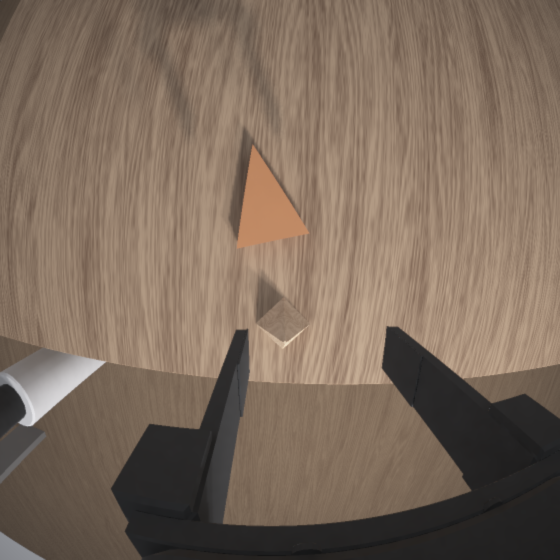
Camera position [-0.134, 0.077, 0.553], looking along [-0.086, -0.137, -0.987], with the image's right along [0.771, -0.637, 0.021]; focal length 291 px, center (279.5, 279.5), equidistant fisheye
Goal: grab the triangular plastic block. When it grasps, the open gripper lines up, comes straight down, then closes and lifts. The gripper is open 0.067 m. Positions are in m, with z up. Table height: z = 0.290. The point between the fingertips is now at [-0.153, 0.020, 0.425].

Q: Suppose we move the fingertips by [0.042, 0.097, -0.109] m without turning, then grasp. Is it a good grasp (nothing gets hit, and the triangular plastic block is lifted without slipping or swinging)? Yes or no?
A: No

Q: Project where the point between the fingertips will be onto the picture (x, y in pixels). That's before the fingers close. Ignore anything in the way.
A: [263, 177]

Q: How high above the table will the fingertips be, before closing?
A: 0.026 m
